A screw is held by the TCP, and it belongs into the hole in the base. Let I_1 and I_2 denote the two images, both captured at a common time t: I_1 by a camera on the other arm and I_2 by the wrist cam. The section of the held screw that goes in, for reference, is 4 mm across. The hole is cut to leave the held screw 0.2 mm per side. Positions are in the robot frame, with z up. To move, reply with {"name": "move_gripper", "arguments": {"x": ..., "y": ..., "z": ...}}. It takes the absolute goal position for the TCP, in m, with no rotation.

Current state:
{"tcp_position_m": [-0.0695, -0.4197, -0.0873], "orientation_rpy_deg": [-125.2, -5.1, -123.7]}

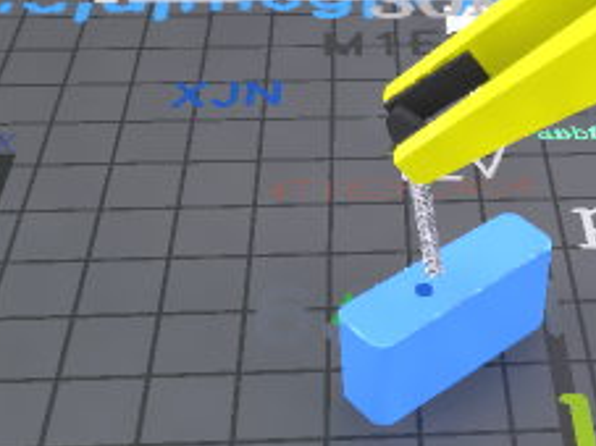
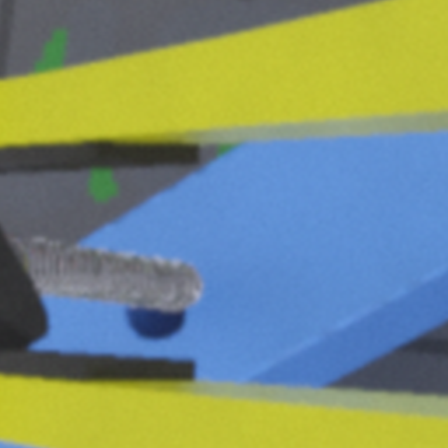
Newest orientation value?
[-125.2, -5.1, -123.7]
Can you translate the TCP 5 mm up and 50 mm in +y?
{"name": "move_gripper", "arguments": {"x": -0.0695, "y": -0.3697, "z": -0.0823}}
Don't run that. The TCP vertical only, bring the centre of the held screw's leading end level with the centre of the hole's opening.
{"name": "move_gripper", "arguments": {"x": -0.0695, "y": -0.4197, "z": -0.0905}}
